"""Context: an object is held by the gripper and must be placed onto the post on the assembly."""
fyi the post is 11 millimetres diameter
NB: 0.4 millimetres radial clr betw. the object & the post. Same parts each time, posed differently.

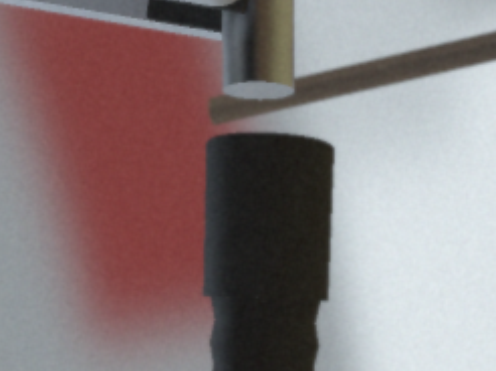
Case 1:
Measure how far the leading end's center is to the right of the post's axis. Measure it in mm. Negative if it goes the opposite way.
1.8

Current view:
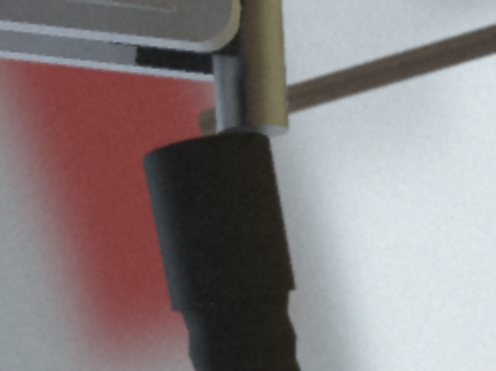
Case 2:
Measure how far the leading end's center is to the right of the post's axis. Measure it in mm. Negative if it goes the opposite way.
-7.4

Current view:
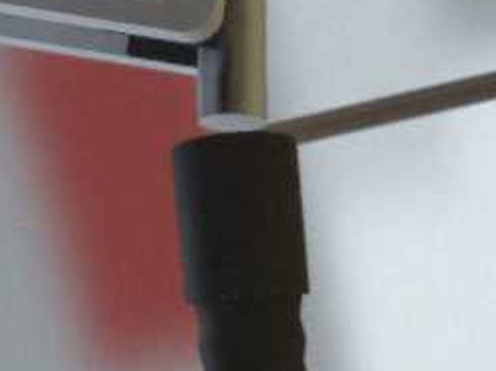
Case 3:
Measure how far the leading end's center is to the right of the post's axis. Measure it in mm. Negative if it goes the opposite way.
0.1

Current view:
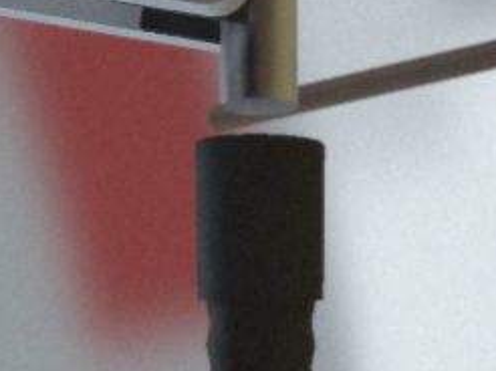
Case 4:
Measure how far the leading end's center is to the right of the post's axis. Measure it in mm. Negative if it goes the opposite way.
0.0

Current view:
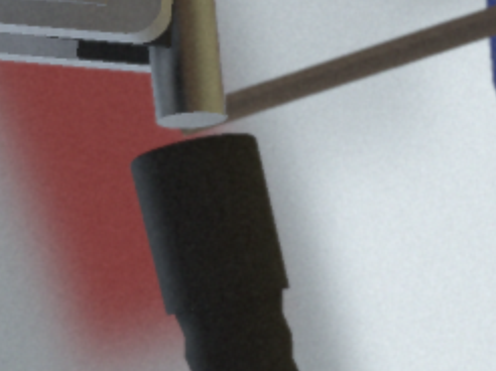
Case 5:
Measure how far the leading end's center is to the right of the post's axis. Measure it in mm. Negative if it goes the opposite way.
-0.3

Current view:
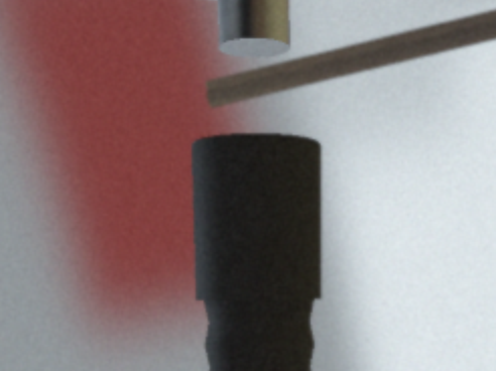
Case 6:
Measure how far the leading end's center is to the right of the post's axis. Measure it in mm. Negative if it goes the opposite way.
0.0

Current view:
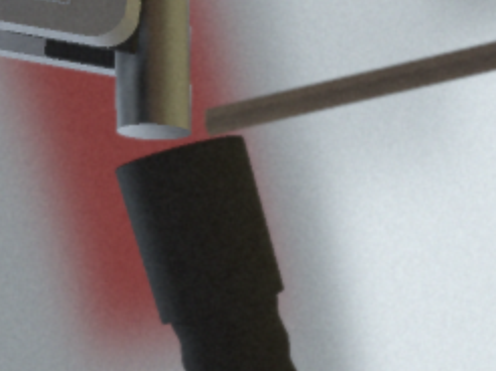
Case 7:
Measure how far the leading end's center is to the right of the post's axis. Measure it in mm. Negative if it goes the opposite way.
3.6

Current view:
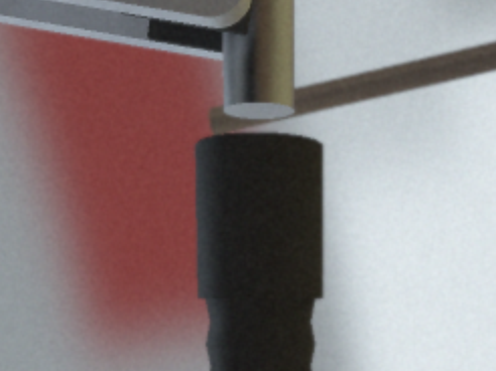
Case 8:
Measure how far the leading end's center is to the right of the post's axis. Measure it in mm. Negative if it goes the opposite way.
0.0
